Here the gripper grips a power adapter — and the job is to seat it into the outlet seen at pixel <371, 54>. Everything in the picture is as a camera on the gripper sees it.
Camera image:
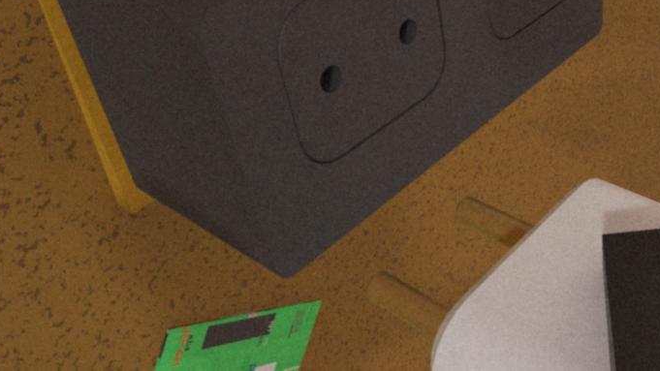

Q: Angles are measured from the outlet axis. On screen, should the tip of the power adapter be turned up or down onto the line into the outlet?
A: down
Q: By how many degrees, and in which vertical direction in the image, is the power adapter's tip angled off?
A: 2° up
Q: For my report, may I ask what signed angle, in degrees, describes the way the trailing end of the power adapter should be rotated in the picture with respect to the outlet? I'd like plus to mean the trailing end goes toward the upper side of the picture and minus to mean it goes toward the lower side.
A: +2°
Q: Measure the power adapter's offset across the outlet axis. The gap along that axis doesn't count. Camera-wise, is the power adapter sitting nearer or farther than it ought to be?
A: nearer
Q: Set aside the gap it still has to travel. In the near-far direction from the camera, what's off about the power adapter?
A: It's too near the camera.
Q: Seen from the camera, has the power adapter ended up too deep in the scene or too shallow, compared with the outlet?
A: Too shallow
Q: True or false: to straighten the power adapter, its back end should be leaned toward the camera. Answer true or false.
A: true
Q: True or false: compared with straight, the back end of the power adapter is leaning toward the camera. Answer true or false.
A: false
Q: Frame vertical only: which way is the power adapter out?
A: Toward the bottom
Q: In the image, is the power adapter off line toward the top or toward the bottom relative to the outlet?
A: Toward the bottom
